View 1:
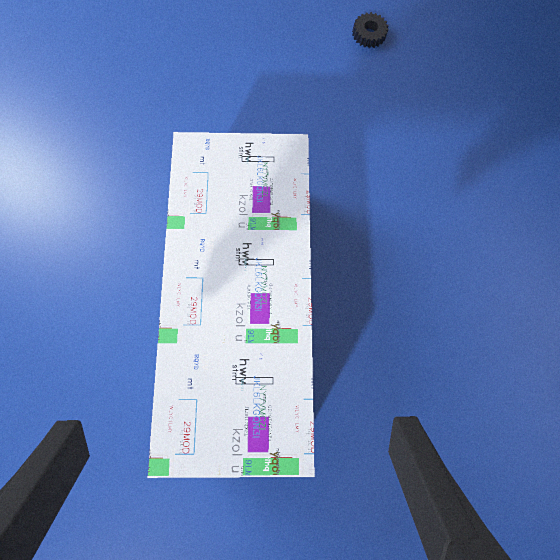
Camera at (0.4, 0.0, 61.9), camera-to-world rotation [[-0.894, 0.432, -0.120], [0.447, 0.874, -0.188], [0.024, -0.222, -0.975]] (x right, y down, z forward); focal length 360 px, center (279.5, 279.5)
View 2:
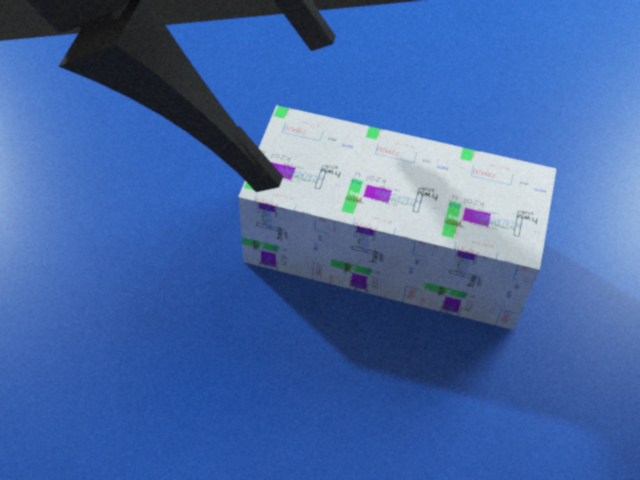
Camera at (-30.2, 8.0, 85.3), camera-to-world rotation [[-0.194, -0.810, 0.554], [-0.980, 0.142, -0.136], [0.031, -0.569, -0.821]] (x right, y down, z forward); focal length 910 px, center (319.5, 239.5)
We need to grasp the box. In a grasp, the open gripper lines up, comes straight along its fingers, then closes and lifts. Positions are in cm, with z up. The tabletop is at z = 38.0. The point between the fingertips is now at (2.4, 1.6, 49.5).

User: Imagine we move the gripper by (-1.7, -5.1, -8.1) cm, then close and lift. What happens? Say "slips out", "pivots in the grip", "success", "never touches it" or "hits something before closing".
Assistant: success

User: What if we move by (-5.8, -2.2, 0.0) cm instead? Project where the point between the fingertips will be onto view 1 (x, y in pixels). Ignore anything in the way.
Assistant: (363, 295)

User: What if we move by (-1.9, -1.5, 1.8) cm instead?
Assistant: (271, 365)
